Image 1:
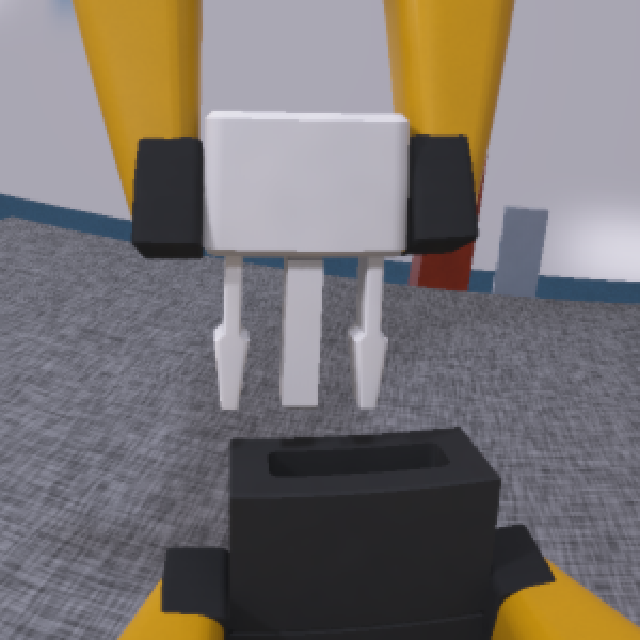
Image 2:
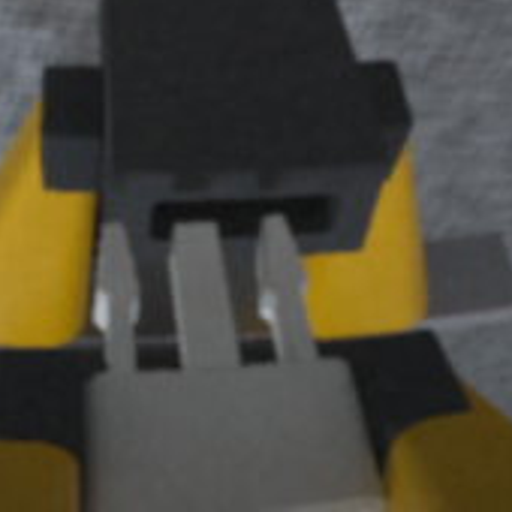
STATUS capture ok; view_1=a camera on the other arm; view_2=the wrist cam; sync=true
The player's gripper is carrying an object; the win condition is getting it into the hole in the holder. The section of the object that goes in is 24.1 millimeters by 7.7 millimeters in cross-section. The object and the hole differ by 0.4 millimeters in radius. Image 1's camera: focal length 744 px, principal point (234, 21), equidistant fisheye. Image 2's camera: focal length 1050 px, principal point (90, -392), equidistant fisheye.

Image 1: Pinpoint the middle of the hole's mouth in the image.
(358, 460)
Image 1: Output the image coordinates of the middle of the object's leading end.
(297, 400)
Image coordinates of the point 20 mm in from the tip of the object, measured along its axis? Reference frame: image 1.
(302, 267)
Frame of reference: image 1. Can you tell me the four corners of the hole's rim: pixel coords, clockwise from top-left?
(267, 451), (436, 441), (452, 465), (269, 477)
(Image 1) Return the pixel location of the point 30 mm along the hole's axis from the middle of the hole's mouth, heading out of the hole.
(363, 257)
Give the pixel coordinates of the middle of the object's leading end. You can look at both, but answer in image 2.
(191, 240)
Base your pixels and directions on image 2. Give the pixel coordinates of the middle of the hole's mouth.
(245, 218)
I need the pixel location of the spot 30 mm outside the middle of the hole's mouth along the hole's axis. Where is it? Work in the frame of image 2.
(276, 408)
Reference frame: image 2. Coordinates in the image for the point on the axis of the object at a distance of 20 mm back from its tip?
(211, 372)
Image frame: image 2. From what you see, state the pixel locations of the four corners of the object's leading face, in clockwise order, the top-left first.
(103, 223), (283, 215), (275, 253), (100, 262)
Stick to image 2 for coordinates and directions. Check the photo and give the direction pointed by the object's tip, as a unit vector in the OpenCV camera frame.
[-0.04, -0.28, 0.96]
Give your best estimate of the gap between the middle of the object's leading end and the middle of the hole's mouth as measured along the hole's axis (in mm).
7.8
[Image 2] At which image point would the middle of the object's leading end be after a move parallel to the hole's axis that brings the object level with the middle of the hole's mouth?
(186, 194)
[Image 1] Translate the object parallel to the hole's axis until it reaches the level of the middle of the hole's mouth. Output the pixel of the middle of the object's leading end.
(296, 448)
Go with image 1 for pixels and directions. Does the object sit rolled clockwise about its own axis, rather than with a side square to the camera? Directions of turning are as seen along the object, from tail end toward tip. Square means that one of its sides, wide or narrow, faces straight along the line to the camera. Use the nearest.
No
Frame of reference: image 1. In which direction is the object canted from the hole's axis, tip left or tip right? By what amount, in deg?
1° left
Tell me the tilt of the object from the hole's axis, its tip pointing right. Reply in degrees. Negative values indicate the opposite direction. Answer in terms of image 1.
-1
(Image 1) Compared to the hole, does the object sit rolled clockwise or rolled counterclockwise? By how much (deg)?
0°
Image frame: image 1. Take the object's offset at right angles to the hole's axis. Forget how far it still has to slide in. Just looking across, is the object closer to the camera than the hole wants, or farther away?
farther away
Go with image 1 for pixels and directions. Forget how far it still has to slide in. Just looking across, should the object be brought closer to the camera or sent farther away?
closer
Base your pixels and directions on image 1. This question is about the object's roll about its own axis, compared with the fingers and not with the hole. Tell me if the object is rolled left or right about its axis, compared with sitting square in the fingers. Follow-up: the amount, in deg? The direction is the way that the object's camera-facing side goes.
0°
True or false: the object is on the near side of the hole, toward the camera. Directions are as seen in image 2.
True
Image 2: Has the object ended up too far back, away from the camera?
No
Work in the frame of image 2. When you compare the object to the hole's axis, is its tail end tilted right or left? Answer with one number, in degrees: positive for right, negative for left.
2
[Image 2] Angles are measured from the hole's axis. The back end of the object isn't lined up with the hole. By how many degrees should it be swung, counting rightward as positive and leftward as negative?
-2°
